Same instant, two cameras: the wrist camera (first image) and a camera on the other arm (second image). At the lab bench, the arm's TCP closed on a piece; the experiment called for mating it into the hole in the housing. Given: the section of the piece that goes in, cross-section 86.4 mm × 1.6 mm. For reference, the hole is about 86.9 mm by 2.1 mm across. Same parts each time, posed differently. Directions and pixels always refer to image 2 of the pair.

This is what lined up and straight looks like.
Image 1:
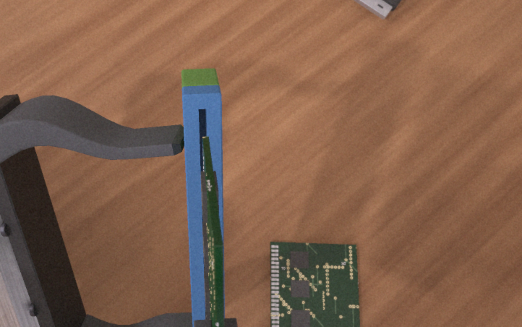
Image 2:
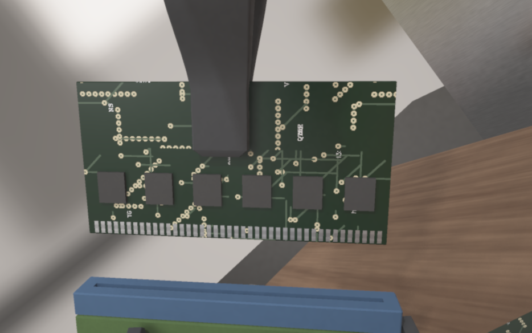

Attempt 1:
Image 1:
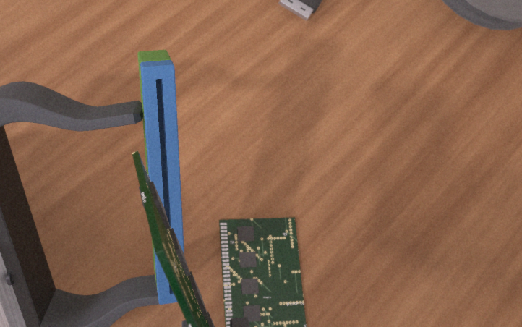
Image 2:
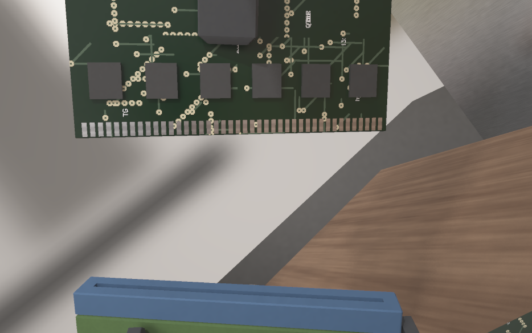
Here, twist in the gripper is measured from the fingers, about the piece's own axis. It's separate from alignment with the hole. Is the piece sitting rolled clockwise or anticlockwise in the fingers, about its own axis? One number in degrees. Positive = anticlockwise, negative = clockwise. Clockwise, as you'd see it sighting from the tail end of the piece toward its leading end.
+17
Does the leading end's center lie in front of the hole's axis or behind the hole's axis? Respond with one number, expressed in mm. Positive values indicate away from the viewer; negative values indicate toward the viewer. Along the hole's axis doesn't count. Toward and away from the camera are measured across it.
+1.2
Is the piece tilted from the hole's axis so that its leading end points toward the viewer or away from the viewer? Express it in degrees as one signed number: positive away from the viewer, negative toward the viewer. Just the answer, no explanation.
-3
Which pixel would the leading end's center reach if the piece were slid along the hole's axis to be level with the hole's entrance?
(242, 289)
